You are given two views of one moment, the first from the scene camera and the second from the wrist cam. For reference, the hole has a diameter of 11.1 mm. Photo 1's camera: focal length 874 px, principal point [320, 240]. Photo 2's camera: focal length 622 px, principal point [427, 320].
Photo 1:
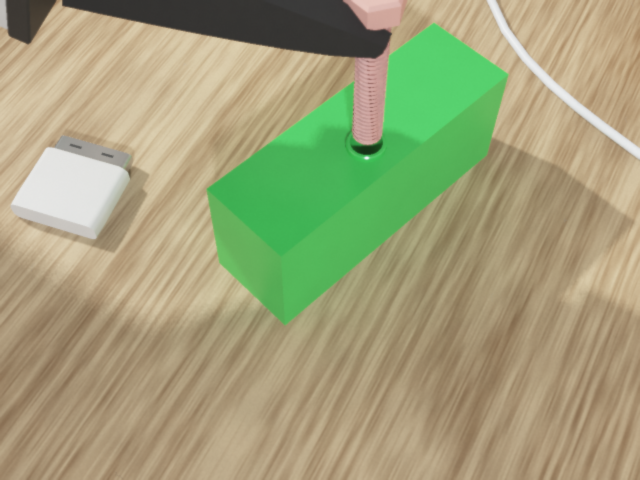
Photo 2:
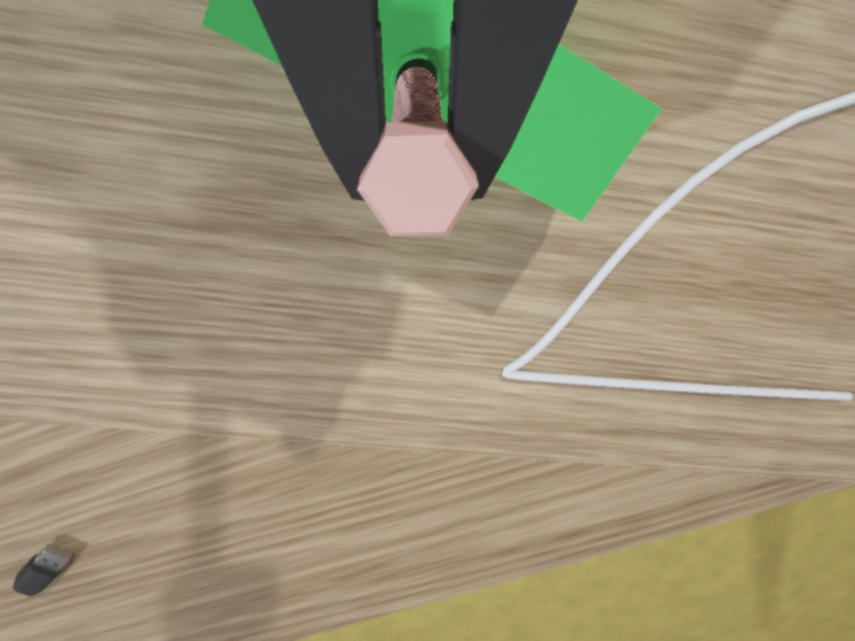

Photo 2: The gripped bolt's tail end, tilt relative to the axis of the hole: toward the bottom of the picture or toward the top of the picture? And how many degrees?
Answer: 0°

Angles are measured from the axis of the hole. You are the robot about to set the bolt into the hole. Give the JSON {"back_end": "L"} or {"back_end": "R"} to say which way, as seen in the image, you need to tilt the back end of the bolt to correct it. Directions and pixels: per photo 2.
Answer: {"back_end": "R"}

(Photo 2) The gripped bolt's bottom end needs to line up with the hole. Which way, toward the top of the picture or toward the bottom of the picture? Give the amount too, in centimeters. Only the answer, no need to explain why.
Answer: Up, 0.02 cm

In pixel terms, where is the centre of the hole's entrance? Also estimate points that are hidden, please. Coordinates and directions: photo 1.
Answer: [366, 141]

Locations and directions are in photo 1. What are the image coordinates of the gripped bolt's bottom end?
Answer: [367, 133]

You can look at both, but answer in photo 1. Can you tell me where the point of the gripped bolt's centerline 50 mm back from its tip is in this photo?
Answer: [373, 26]

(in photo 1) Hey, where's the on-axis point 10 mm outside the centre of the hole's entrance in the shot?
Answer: [367, 122]

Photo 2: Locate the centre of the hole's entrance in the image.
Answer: [418, 82]

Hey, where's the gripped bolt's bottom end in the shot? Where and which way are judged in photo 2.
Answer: [416, 88]

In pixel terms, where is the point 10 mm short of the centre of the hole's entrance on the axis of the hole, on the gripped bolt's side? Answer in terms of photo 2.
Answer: [421, 91]

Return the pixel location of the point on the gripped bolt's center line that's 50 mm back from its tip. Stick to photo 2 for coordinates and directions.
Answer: [417, 156]

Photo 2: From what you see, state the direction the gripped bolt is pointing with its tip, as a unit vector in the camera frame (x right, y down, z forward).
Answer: [-0.02, -0.54, 0.84]

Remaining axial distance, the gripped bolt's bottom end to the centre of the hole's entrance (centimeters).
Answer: 0.55 cm

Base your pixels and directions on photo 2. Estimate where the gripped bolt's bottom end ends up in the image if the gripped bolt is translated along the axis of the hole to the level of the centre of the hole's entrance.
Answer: [415, 83]

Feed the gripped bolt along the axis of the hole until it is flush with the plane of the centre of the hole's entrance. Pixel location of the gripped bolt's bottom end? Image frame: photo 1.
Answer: [366, 143]
